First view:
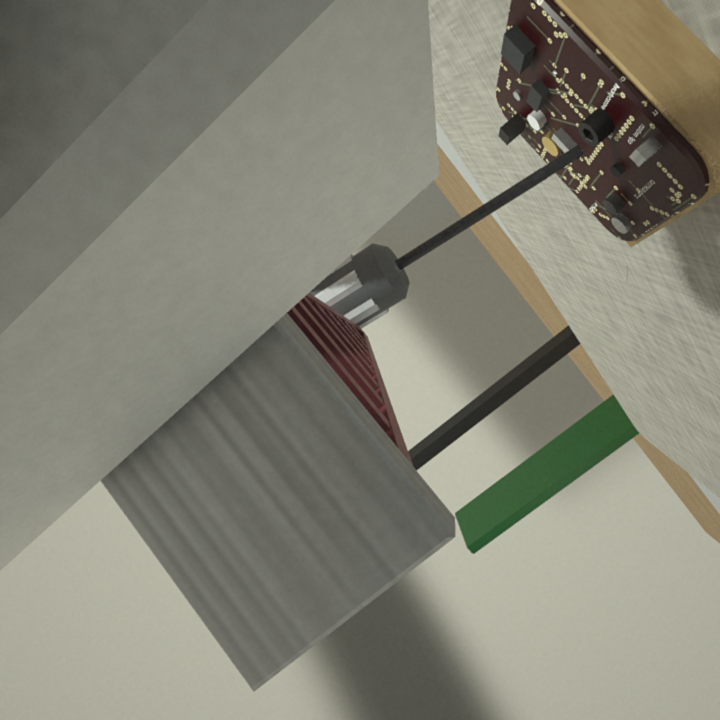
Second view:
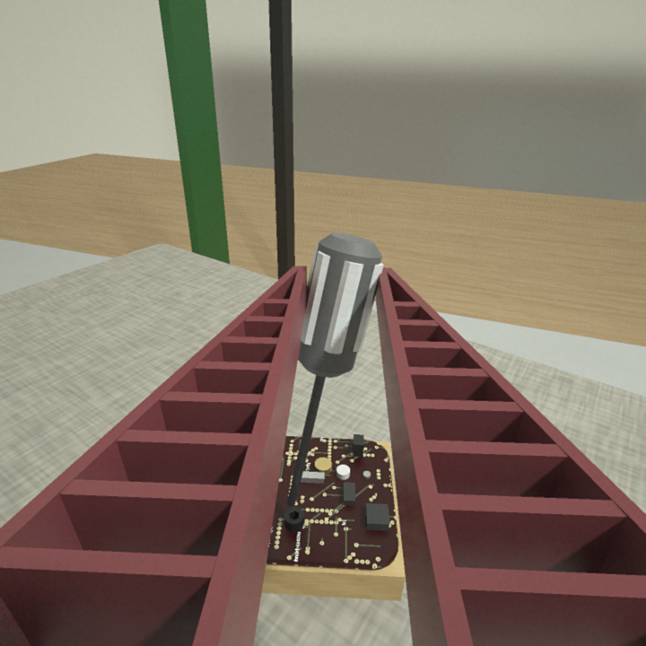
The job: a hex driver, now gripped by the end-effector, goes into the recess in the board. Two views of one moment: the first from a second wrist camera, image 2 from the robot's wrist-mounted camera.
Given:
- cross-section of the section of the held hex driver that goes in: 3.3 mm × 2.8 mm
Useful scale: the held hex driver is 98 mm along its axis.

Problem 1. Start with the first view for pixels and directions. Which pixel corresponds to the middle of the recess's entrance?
(588, 134)

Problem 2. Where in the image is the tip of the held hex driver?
(580, 150)

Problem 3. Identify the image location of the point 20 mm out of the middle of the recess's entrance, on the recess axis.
(524, 188)

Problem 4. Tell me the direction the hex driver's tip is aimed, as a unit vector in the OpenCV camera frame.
[0.82, -0.47, -0.32]

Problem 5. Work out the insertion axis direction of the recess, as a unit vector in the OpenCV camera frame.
[0.76, -0.63, -0.14]

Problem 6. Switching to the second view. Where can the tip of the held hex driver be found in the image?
(290, 504)

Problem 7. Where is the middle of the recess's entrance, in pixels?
(294, 515)

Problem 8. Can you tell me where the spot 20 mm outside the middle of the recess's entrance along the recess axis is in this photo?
(293, 476)

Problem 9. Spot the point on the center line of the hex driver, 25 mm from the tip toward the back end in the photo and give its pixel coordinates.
(304, 447)

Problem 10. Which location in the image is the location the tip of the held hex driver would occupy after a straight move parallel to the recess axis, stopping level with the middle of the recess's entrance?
(291, 509)

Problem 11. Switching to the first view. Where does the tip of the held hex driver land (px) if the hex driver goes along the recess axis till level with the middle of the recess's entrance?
(589, 142)

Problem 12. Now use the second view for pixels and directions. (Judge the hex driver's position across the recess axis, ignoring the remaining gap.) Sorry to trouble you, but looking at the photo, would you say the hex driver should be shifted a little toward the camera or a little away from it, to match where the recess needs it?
toward

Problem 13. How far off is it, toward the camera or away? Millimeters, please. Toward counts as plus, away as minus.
-2.6 mm

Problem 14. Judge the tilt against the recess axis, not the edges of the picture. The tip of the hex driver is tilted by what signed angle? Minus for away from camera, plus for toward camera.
+9°

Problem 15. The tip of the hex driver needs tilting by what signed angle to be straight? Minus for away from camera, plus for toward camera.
-9°

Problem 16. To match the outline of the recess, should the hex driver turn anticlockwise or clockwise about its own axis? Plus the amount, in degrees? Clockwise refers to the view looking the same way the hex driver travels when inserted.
Can't tell exactly from this view: somewhere between 4° clockwise and 26° anticlockwise. A closer look or another angle would help.
